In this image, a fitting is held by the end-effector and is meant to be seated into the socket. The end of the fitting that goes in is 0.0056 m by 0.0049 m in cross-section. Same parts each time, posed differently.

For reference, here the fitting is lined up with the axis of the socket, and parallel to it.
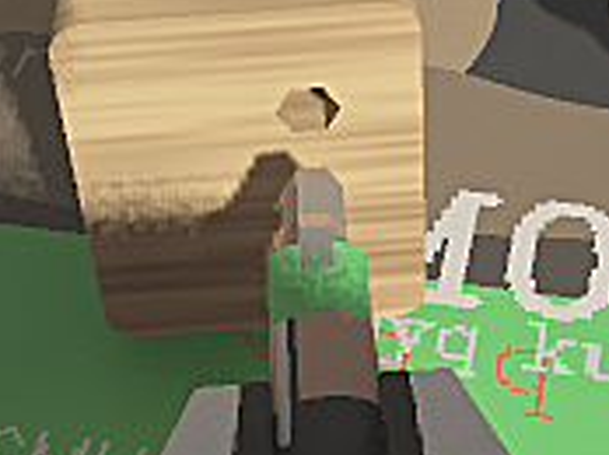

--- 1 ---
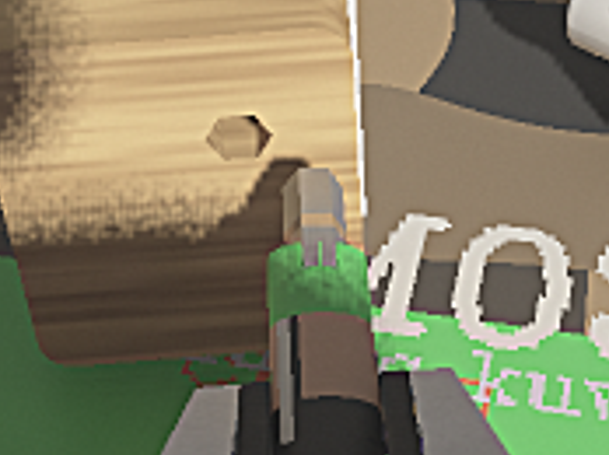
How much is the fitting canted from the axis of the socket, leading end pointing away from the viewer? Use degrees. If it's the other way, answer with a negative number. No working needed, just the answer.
0.0
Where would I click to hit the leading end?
[312, 186]
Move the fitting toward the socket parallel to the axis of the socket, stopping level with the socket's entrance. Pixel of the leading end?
[309, 137]

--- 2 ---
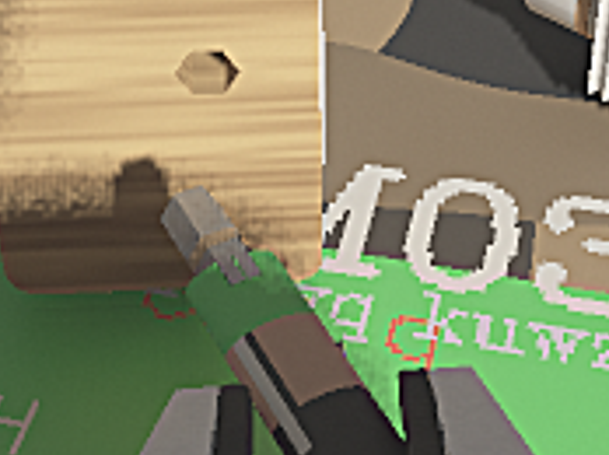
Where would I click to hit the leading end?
[188, 208]
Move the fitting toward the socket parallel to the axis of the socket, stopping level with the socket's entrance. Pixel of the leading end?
[191, 79]
